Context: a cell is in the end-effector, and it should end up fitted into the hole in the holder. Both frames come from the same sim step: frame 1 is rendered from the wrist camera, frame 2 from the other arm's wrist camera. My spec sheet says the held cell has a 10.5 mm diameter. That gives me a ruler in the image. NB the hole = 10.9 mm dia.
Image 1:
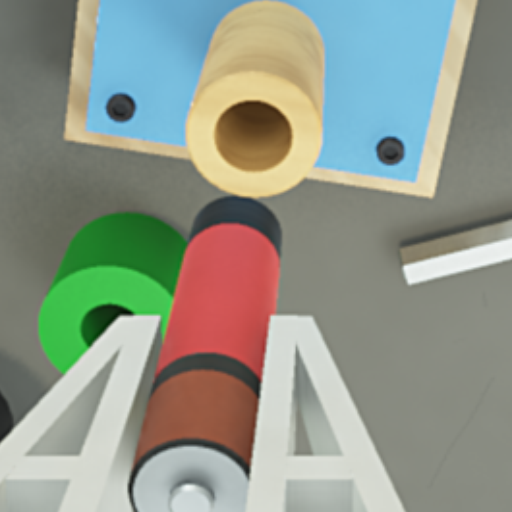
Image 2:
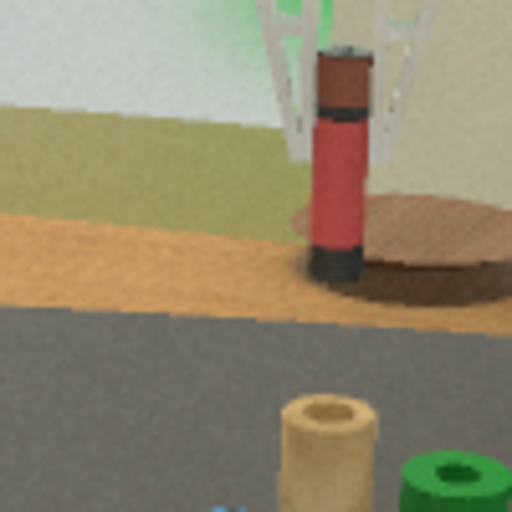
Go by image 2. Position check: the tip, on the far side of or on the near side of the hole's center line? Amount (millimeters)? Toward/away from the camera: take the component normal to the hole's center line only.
0.1 mm to the far side

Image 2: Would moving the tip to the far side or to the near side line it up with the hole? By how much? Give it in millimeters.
0.1 mm to the near side

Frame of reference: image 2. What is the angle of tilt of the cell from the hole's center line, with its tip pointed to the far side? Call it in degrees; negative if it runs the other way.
0

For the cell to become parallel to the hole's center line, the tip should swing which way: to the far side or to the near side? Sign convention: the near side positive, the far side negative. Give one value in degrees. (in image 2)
0

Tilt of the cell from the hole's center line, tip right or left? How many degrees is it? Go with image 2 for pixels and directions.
0 deg
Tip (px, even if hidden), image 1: x=236, y=235
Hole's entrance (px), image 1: x=253, y=136
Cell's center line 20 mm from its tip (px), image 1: x=220, y=330
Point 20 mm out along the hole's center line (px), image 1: x=242, y=202
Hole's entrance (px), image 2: x=329, y=411
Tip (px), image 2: x=335, y=276
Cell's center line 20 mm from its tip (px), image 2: x=339, y=176
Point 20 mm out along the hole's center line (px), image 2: x=333, y=317
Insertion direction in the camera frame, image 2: [-0.04, 0.89, 0.46]
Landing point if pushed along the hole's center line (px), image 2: x=329, y=411
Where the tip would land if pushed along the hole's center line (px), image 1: x=253, y=137

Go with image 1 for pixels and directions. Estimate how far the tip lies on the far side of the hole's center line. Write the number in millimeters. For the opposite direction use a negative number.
0.1
